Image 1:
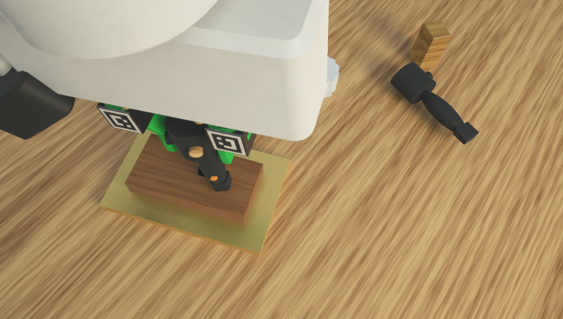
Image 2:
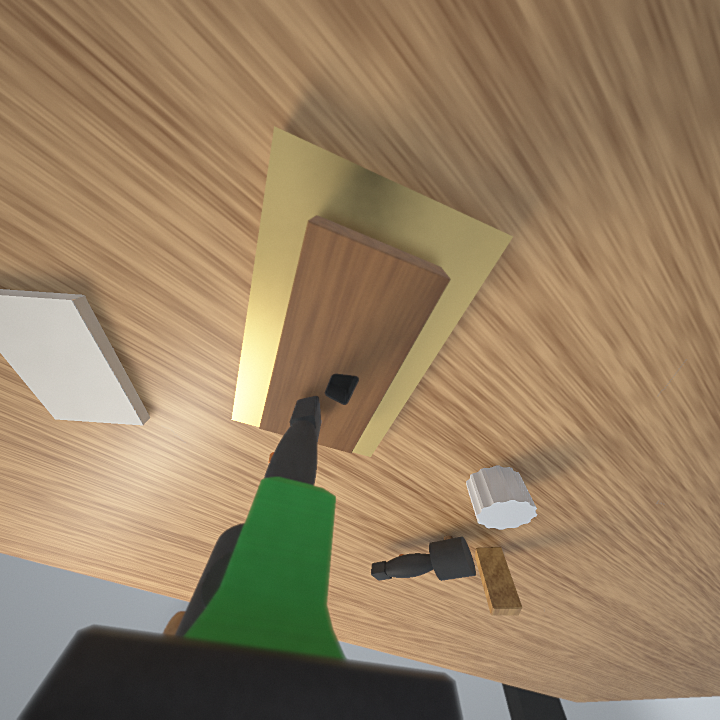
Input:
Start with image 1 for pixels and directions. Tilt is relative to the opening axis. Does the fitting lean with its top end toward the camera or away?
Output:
away

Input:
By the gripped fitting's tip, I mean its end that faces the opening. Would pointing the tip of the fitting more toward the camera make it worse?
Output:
Yes

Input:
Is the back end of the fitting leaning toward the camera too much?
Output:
No

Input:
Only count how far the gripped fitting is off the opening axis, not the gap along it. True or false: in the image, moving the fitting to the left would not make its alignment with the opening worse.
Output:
True

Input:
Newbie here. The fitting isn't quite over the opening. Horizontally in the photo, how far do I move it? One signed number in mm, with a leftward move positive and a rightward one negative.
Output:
+6.4 mm

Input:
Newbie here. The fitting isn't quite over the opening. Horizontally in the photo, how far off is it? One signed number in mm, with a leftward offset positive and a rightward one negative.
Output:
-6.4 mm

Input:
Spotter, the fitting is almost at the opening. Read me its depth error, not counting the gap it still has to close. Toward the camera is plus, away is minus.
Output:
+13.8 mm

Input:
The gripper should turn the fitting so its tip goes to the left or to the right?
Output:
So the tip goes to the left.

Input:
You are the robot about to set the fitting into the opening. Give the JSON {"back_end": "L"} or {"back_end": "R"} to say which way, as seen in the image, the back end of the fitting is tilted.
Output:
{"back_end": "L"}

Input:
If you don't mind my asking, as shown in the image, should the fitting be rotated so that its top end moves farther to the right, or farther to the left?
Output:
Its top end should move 6° farther to the right.

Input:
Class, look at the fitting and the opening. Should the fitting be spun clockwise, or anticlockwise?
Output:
clockwise
